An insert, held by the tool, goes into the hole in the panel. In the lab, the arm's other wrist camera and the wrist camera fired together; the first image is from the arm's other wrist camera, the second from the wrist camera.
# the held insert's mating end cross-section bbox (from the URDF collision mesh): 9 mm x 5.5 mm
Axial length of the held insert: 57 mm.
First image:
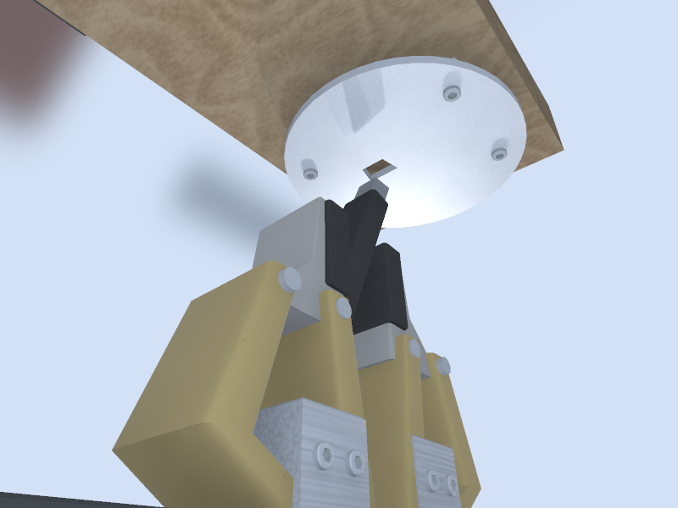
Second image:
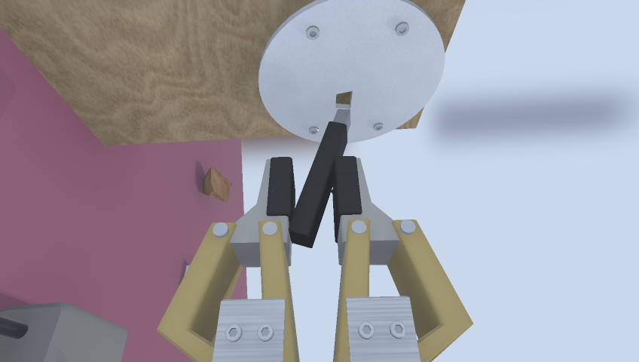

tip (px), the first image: (373, 187)
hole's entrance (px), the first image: (378, 169)
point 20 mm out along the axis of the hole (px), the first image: (382, 221)
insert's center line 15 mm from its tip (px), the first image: (361, 217)
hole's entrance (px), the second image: (343, 100)
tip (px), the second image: (344, 115)
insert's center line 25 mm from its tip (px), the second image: (327, 163)
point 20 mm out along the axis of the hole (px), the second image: (349, 137)
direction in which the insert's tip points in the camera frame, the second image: [0.31, -0.84, 0.45]
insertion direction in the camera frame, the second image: [-0.08, -0.85, 0.53]
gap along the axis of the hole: 6.2 mm
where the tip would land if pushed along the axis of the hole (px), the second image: (342, 104)
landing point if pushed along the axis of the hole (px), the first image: (371, 172)

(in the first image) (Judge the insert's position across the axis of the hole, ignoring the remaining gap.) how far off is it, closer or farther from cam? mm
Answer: farther, 1.0 mm

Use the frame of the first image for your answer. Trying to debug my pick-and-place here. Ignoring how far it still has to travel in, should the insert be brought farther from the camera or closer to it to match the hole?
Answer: Closer

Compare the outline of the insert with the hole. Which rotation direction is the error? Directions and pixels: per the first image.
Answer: Counterclockwise

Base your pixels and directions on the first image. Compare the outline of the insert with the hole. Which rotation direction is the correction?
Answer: Clockwise

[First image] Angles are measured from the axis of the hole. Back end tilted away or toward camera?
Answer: toward

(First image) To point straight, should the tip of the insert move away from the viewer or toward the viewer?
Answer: toward

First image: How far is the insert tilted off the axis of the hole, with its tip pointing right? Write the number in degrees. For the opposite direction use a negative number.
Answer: 15

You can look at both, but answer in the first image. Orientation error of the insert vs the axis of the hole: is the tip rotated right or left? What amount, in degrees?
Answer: 15° right

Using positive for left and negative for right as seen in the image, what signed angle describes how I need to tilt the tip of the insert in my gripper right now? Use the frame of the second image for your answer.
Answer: 23°

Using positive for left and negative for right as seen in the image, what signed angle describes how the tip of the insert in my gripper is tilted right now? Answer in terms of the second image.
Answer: -23°
